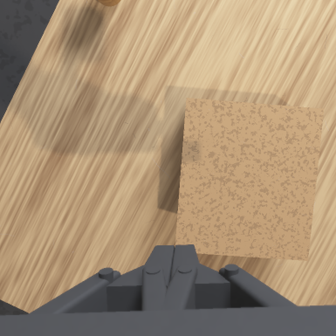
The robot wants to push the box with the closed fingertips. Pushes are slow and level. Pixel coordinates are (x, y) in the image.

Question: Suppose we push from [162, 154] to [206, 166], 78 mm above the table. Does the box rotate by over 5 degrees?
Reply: No.
